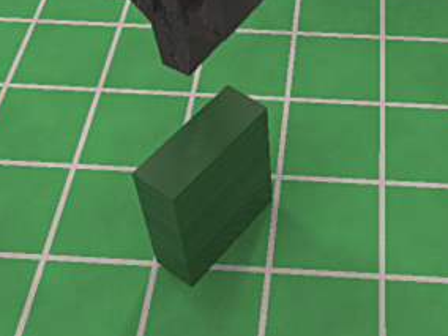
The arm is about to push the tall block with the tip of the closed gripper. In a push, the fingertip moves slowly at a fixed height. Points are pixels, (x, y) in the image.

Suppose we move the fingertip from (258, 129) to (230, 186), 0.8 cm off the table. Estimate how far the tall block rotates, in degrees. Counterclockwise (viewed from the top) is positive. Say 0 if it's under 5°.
0
